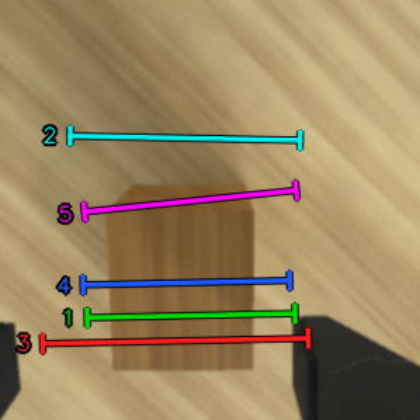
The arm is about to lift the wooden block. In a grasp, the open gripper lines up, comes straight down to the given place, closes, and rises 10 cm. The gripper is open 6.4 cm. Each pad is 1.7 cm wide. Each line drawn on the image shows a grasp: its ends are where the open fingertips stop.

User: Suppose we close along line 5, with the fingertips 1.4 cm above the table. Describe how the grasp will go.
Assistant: It's held firmly, and lifts cleanly.
